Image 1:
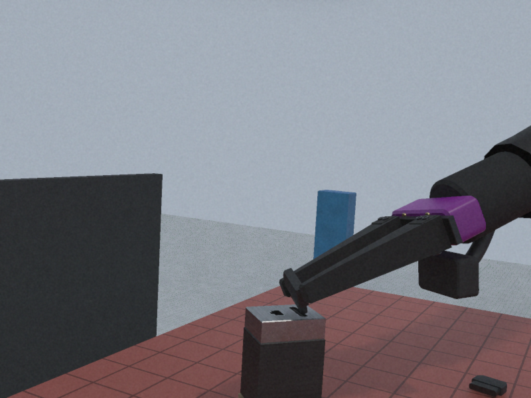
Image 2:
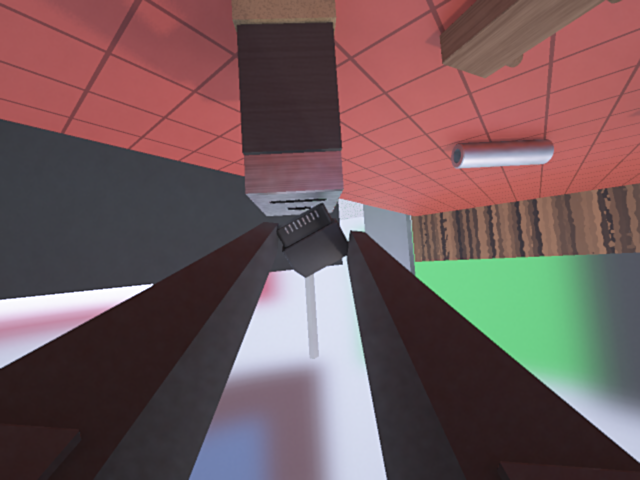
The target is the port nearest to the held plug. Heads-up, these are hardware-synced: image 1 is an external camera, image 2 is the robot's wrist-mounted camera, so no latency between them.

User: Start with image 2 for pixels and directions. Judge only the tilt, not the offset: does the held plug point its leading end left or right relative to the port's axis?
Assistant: Left
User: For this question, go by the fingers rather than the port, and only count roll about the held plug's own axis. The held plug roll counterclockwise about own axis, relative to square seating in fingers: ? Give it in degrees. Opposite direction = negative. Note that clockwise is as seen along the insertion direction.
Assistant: -11
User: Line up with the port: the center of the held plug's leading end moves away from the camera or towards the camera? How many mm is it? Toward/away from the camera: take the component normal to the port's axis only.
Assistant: 0.1 mm towards
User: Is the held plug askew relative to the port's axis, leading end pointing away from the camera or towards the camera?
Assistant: Towards
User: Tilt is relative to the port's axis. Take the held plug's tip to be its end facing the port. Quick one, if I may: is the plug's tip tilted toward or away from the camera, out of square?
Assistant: Toward
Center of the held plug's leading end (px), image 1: [298, 302]
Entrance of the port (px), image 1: [298, 311]
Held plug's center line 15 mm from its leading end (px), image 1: [295, 290]
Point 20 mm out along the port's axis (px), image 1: [299, 287]
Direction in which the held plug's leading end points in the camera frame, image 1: [0.17, 0.77, 0.61]
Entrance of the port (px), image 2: [298, 200]
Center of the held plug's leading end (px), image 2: [298, 216]
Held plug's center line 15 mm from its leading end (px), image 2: [313, 242]
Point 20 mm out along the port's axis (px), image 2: [300, 244]
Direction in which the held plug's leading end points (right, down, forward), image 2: [-0.46, -0.82, -0.35]
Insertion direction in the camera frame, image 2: [-0.06, -1.00, 0.07]
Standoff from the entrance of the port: 7.2 mm
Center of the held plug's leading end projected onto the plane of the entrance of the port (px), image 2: [297, 201]
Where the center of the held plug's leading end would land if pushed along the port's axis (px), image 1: [298, 311]
